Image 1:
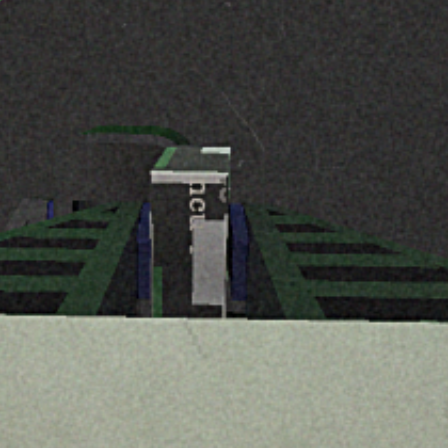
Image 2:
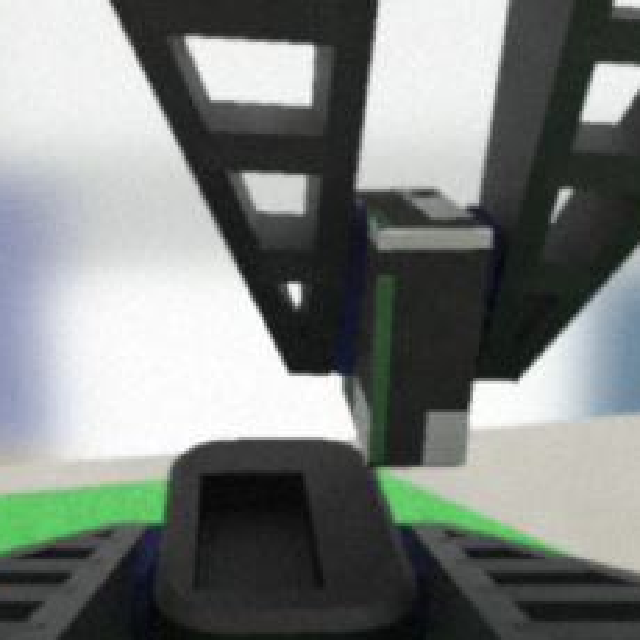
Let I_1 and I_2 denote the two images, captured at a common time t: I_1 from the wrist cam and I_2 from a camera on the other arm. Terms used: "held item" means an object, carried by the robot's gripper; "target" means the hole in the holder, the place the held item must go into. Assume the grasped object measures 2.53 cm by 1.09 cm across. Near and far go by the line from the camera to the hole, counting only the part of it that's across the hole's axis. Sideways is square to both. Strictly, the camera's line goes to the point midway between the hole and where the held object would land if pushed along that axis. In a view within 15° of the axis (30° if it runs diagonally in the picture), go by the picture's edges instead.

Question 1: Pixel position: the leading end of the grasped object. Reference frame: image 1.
(198, 216)
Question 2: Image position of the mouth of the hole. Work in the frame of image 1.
(107, 270)
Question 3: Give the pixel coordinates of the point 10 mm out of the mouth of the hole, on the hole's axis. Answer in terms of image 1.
(97, 287)
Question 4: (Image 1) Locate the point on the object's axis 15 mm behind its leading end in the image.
(192, 240)
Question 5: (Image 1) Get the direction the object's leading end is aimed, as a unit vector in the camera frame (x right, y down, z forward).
[0.06, -0.26, 0.96]
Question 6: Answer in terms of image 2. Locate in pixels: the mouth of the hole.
(255, 523)
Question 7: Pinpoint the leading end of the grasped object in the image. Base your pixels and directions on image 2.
(396, 424)
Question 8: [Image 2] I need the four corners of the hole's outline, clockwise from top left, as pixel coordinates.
(199, 472), (303, 471), (325, 588), (193, 591)
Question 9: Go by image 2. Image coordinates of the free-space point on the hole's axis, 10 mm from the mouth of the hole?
(254, 441)
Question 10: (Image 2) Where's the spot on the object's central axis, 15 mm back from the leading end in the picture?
(404, 302)
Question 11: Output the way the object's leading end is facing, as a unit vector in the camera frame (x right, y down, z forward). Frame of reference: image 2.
[0.00, 0.86, 0.51]
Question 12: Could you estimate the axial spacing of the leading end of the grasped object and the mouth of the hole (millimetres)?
6.5
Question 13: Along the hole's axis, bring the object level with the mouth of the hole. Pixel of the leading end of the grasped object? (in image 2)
(392, 472)
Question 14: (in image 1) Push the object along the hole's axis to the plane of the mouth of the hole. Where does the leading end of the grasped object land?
(199, 208)
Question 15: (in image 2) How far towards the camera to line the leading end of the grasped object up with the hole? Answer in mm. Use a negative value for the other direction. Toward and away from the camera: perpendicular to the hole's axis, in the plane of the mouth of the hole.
15.0
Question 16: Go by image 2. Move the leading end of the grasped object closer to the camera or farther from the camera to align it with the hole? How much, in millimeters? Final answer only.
15.0 mm closer
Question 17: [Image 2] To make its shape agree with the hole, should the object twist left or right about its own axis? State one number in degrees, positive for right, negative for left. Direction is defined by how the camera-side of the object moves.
0
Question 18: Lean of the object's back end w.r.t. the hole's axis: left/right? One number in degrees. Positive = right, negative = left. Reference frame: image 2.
-1
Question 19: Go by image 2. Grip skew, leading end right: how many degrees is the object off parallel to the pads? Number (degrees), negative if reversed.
3
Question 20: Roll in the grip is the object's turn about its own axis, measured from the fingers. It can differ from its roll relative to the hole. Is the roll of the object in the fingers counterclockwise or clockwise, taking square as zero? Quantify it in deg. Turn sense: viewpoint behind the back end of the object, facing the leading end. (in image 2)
0 deg
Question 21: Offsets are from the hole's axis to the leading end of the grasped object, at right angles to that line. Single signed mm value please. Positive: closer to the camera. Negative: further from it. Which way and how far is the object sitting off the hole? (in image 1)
18.4
